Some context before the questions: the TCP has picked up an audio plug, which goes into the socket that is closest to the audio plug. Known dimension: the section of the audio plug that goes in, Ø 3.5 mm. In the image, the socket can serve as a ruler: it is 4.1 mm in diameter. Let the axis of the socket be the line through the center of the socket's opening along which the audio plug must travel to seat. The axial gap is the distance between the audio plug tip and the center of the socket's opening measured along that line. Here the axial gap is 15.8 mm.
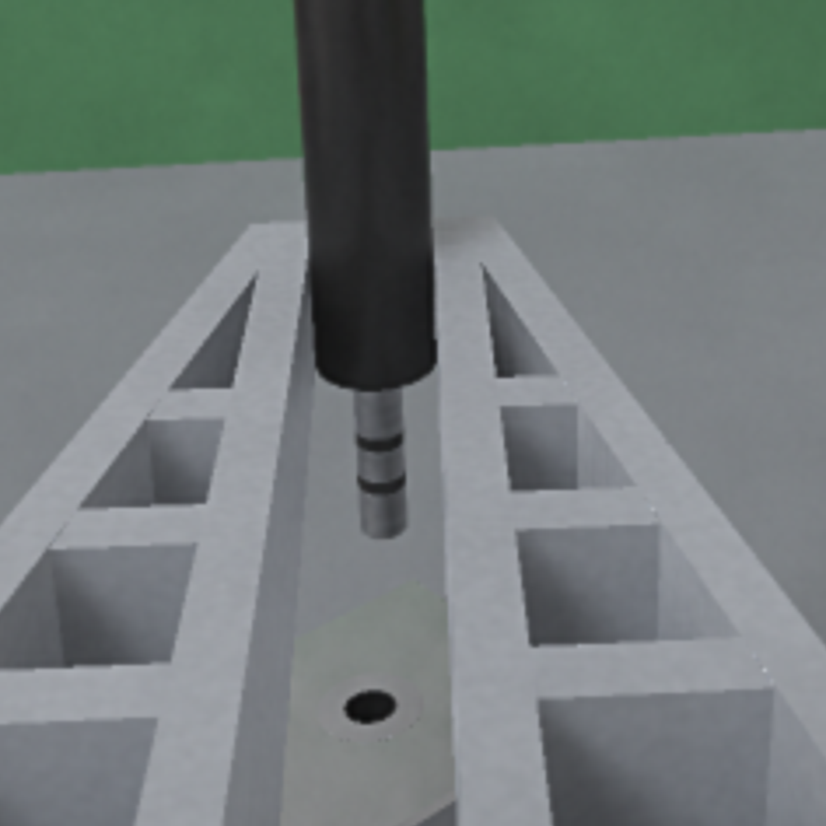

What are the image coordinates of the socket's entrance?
[370, 707]

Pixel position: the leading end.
[384, 531]

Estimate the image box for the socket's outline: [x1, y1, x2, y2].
[343, 690, 396, 724]

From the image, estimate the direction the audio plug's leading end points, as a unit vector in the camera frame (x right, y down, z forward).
[0.02, 0.94, 0.33]

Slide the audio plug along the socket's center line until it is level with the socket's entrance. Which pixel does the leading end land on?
[399, 713]

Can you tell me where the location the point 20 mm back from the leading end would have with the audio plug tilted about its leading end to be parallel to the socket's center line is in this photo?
[362, 279]

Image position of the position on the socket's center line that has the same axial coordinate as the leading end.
[353, 526]

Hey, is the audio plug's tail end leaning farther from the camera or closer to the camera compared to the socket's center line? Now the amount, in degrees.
3° closer

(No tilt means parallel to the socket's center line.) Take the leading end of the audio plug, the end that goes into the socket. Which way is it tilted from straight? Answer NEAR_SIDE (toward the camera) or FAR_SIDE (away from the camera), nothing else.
FAR_SIDE

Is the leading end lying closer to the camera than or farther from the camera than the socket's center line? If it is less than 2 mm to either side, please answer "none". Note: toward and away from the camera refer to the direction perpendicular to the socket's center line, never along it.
none

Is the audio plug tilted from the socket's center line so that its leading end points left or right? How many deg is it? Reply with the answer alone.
2° left

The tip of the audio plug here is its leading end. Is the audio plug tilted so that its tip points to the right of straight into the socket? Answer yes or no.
no
